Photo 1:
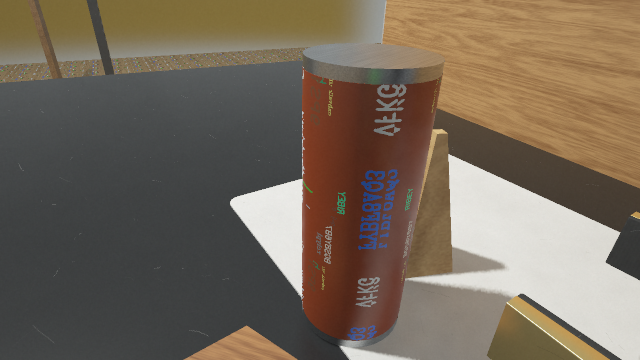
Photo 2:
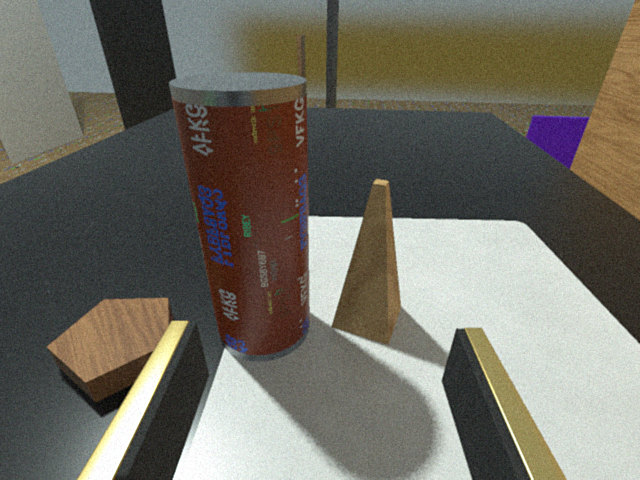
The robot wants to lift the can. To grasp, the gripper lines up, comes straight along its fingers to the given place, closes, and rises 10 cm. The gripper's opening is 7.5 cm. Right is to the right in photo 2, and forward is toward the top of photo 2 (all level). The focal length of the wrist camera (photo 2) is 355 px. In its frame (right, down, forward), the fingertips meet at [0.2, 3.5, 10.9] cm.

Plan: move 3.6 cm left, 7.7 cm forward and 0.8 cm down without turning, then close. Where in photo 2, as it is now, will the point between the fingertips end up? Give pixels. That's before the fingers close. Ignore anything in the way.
[251, 242]

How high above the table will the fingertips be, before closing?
5.9 cm

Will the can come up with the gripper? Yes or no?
Yes

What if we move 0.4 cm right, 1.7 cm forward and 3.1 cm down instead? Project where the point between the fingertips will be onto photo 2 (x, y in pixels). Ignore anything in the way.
[333, 372]

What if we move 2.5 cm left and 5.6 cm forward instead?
[267, 251]

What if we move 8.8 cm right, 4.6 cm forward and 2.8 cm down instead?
[514, 315]

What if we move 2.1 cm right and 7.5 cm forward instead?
[366, 230]

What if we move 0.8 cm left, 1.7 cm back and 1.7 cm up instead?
[295, 358]

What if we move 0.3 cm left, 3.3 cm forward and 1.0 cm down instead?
[317, 303]

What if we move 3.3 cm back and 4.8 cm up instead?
[331, 305]
